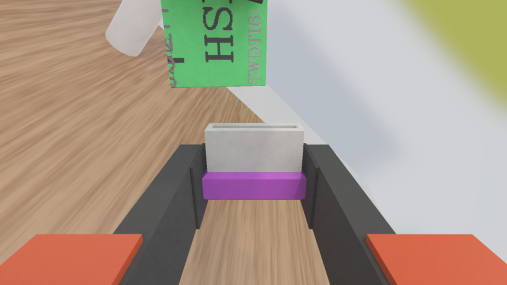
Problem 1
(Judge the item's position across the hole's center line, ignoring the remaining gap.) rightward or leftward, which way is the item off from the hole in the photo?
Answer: leftward
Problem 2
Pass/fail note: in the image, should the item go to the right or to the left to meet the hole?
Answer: To the right
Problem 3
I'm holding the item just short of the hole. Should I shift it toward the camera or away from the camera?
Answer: I should shift it away from the camera.
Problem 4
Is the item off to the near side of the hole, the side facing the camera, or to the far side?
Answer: near
